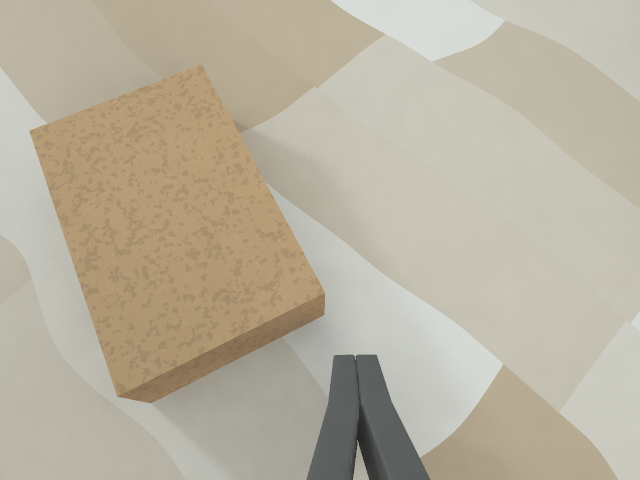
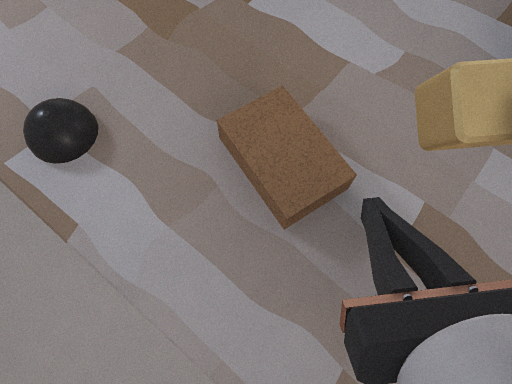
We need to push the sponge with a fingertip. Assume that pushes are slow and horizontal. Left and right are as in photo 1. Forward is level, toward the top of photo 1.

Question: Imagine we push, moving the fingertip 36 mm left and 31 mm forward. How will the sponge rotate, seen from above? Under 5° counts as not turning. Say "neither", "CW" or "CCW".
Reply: neither
